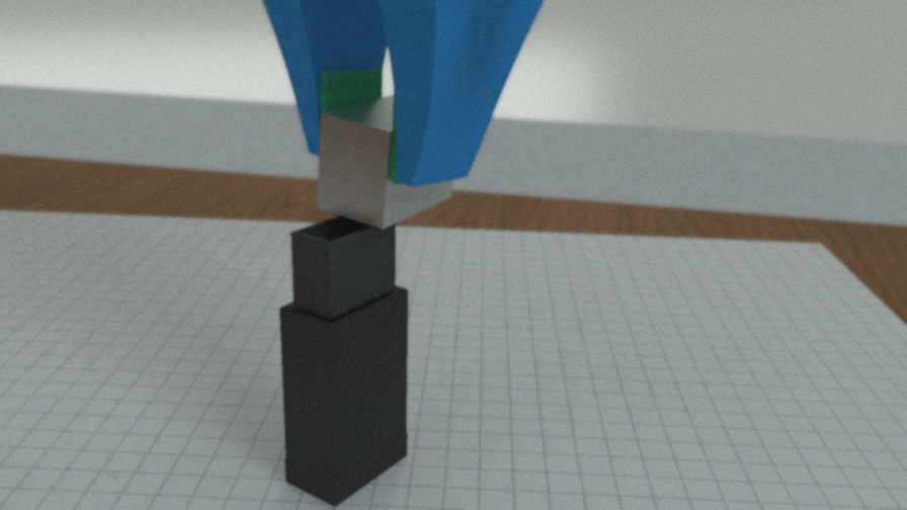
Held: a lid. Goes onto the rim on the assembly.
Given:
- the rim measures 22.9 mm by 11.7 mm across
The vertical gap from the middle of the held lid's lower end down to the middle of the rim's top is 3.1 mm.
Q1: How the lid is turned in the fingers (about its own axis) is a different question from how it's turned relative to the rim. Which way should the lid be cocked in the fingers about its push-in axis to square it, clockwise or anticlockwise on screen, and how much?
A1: clockwise, 16°
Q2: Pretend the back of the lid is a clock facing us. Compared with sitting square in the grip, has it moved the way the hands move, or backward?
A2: It has moved backward, 16°.
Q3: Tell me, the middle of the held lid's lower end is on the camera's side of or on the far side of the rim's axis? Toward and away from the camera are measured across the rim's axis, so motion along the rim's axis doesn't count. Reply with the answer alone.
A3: Far side
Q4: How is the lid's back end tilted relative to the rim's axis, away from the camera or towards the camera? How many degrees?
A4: Towards, 3 degrees
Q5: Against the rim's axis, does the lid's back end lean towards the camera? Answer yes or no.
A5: Yes
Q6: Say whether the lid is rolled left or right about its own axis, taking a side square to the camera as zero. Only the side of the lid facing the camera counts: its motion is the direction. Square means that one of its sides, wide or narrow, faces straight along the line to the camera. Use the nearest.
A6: Left
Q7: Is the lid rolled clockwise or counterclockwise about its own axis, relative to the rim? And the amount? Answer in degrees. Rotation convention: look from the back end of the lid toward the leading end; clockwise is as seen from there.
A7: Counterclockwise, 5 degrees
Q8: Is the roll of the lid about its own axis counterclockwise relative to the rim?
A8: Yes
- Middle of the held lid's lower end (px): (386, 202)
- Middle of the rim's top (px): (344, 225)
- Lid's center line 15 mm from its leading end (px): (391, 141)
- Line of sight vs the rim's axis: 71 degrees
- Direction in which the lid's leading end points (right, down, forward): [-0.10, 0.91, 0.40]
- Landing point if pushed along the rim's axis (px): (386, 215)
